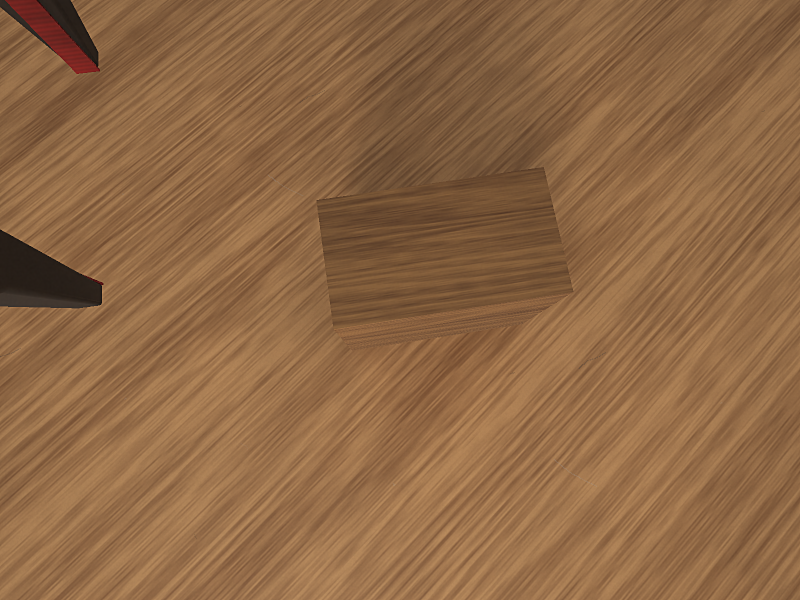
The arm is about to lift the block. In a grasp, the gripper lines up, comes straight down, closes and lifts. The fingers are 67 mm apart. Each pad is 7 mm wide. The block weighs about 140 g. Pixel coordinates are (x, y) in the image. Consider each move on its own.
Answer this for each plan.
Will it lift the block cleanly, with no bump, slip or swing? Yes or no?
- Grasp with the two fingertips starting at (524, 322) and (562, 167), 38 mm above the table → No
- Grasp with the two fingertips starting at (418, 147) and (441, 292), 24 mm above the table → No
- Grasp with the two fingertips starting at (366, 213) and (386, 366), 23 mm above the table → Yes
